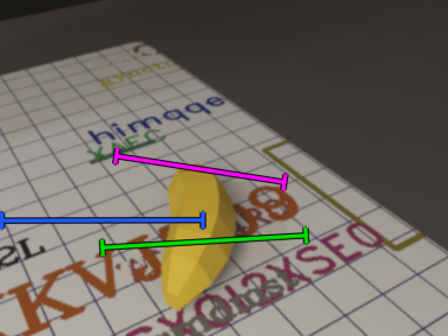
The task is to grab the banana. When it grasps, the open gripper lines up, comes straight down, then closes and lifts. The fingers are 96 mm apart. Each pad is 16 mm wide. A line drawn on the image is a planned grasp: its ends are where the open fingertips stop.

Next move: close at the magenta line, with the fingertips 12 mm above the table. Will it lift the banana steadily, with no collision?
No.
